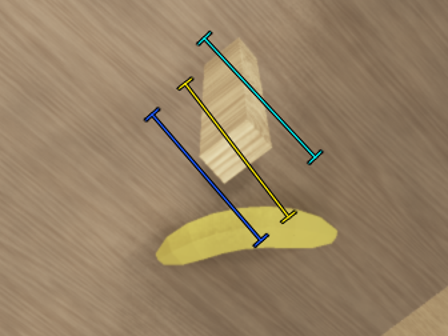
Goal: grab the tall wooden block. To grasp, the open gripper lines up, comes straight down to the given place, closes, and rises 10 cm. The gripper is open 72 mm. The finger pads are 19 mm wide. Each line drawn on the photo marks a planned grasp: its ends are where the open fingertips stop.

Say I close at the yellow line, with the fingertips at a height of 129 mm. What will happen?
The fingers miss it, and close on air.
